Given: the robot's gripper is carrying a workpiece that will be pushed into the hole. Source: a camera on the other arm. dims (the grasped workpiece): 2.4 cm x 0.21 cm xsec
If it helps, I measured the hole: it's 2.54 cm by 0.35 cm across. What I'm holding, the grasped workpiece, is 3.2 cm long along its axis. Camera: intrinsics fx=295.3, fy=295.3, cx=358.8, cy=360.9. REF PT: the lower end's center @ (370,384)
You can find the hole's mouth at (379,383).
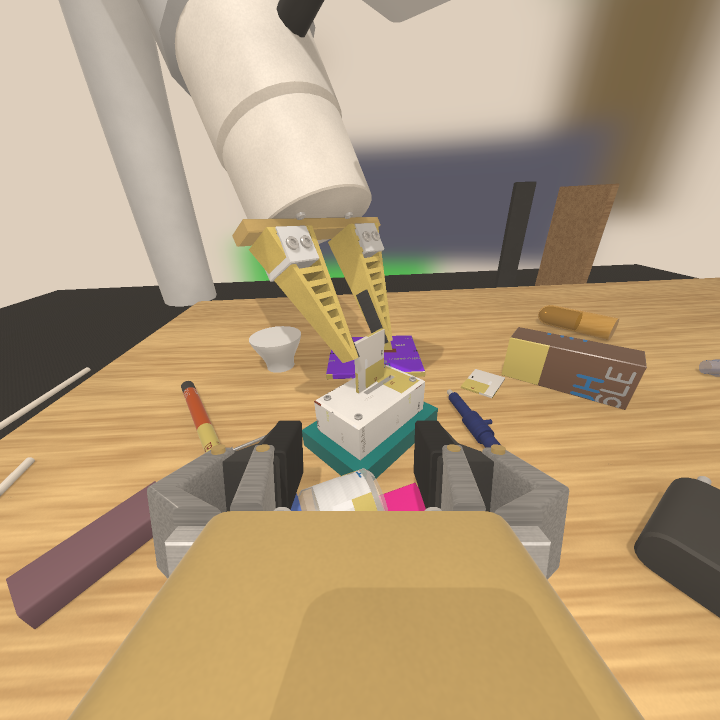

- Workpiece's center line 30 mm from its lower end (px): (369,338)
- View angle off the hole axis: 57°
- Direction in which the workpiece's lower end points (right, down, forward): [0.04, 0.87, 0.48]
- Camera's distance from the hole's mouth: 17.9 cm

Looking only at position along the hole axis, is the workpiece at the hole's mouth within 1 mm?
Yes
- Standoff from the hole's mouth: 0.2 mm
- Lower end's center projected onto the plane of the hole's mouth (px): (370,384)

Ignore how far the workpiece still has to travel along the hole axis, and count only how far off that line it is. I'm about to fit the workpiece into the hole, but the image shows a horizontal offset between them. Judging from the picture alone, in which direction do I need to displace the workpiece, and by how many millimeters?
Right, 5.4 mm.

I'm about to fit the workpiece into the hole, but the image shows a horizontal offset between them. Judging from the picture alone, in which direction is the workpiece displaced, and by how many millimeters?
Left, 5.4 mm.

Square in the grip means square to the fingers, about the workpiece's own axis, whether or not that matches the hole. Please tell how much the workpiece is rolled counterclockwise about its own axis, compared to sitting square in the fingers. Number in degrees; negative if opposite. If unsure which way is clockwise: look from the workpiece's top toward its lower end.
0

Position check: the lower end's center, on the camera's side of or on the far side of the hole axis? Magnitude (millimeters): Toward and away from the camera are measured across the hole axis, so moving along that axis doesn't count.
Camera's side, 0.7 mm
